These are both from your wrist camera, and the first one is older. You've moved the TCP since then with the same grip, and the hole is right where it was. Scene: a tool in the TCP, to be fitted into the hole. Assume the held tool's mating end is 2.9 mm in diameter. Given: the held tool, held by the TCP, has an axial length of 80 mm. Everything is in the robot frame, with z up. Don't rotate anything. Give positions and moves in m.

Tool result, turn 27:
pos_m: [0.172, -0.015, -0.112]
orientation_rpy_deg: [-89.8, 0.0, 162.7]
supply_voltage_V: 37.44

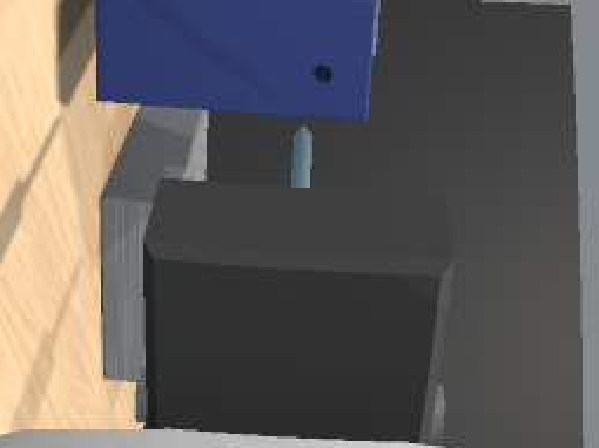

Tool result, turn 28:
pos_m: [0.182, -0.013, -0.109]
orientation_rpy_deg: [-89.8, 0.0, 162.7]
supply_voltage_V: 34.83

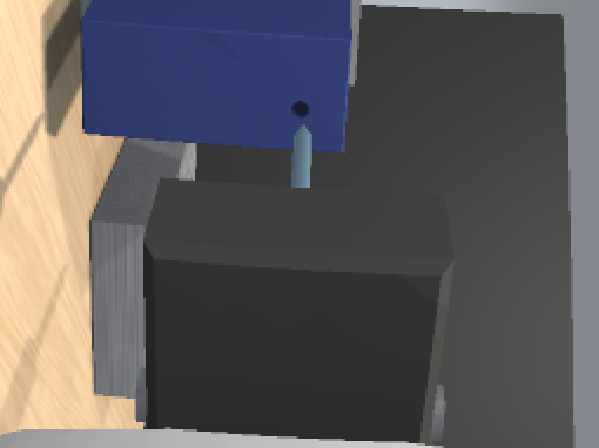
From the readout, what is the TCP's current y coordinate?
-0.013 m
